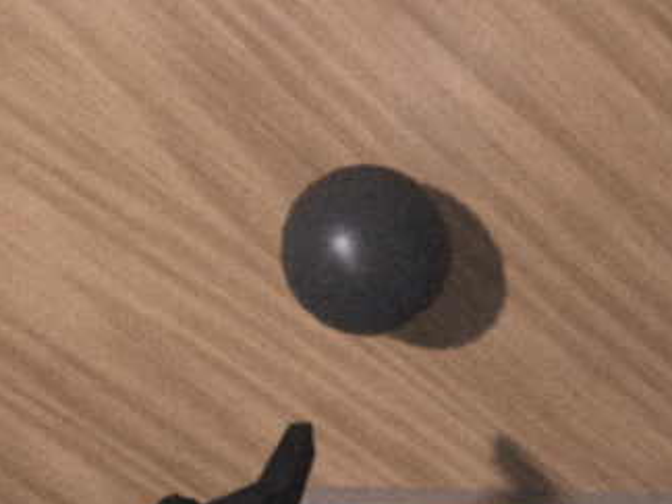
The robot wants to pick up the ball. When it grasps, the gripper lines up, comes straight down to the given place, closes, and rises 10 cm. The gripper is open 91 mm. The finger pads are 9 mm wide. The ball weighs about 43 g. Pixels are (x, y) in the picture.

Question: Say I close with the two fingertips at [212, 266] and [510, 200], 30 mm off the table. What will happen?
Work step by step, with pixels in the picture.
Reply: Way in: clear.
The fingers overlap it by 21 mm from their tips.
Width at the pads: 49 mm
Once gripped, the pads press on it about 10° from head-on.
Weight: about 43 g
Center of mass: [367, 251], 7 mm horizontally from the middle of where it's gripped
The pads can hold that.
Answer: It's held firmly, and lifts cleanly.
